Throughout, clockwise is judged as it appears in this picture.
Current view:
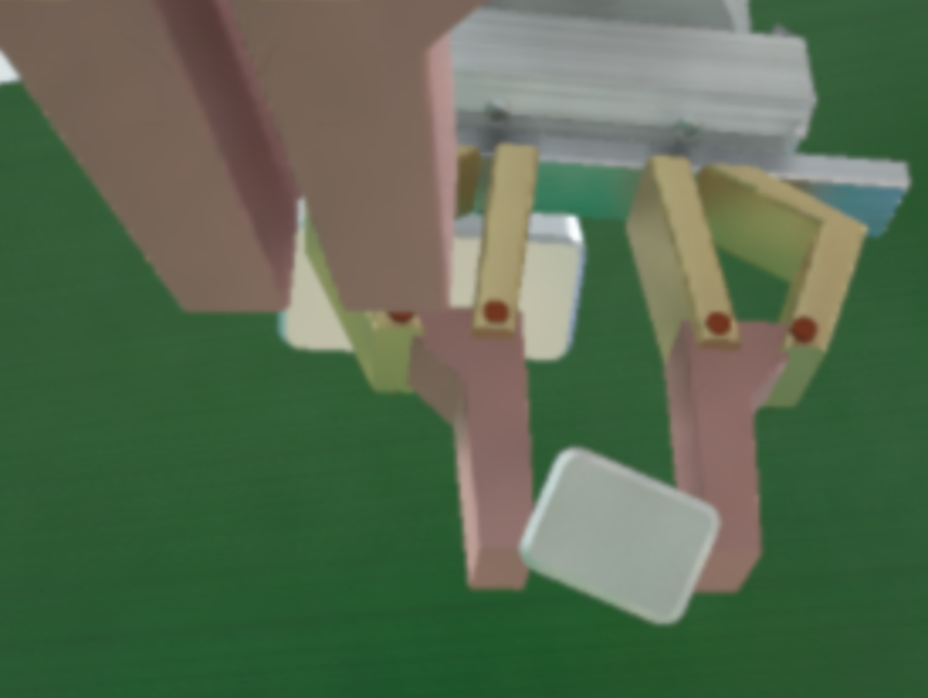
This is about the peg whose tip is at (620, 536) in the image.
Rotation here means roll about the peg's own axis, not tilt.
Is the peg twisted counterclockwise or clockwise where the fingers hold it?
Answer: clockwise
